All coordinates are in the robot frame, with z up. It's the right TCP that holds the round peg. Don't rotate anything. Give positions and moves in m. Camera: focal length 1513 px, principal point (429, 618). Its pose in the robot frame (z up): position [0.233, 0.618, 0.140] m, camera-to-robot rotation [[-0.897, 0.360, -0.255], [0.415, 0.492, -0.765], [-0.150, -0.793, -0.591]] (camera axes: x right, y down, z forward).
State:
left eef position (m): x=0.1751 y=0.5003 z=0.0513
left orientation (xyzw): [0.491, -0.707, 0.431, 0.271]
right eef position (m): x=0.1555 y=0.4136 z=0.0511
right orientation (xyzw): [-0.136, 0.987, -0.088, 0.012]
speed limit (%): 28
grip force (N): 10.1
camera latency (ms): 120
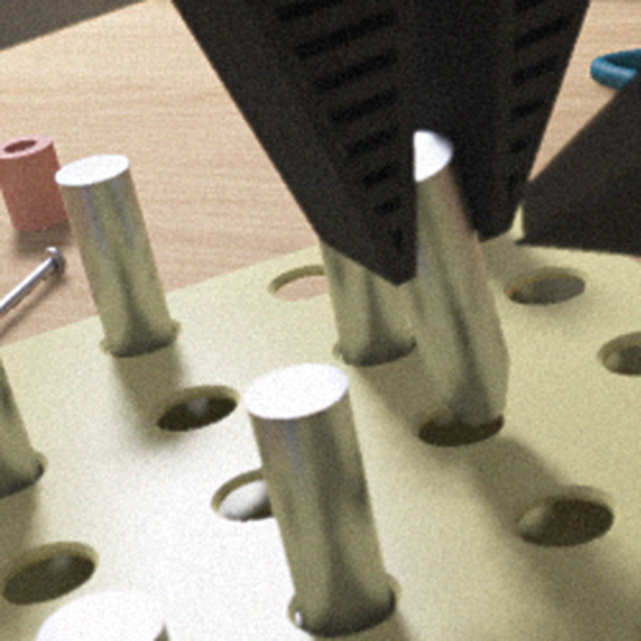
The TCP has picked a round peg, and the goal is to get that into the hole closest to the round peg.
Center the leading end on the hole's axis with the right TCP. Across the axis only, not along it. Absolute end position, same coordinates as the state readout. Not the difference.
x=0.1573 y=0.4079 z=0.0511
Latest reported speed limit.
28%
